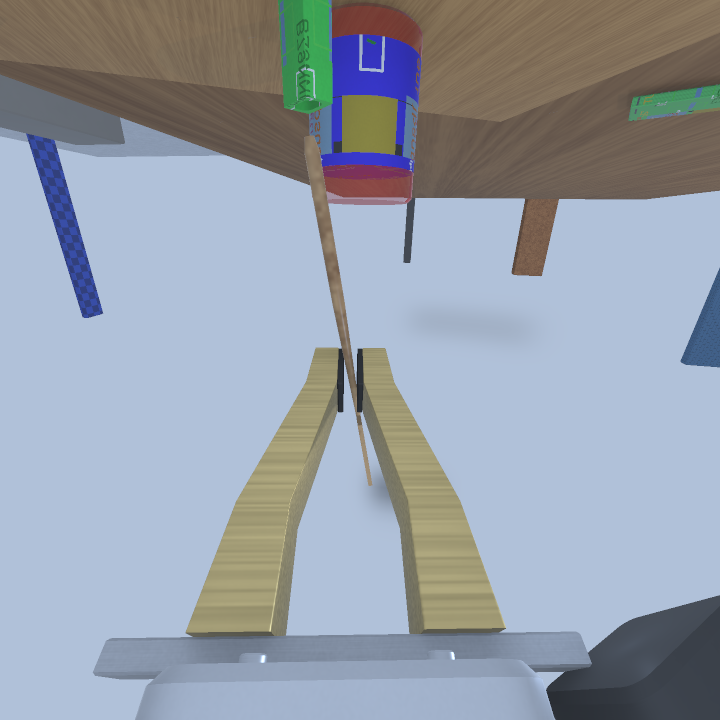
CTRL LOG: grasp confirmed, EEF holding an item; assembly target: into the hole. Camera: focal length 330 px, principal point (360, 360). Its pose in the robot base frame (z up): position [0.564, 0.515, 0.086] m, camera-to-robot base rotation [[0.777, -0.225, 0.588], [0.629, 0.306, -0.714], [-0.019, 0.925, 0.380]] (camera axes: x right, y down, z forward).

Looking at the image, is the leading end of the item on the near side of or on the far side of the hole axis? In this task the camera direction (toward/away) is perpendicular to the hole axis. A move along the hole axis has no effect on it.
near side
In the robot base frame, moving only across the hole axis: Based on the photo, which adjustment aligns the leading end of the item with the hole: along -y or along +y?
-y
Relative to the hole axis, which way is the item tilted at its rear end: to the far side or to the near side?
far side
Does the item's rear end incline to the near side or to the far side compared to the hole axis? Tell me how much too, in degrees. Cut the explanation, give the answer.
far side, 4°
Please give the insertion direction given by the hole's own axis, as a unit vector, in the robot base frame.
[0.00, 0.00, -1.00]
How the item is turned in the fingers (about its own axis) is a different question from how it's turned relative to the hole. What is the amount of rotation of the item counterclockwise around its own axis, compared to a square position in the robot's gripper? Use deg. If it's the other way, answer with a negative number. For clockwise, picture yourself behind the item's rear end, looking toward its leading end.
-4
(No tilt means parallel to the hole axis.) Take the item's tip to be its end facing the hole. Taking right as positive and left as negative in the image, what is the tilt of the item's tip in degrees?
-10°
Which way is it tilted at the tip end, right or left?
left
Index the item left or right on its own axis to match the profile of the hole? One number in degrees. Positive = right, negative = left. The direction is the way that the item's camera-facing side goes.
34
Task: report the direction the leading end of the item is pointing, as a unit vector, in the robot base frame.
[-0.18, -0.03, -0.98]
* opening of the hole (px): (307, 105)
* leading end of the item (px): (309, 137)
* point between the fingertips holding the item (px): (350, 363)
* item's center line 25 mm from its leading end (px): (324, 222)
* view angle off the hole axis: 75°
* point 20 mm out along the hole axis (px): (310, 176)
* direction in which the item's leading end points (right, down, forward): [-0.14, -0.88, -0.46]
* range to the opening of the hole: 13.4 cm
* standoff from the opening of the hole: 10 mm
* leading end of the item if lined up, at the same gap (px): (309, 141)
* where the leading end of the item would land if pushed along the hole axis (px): (308, 99)
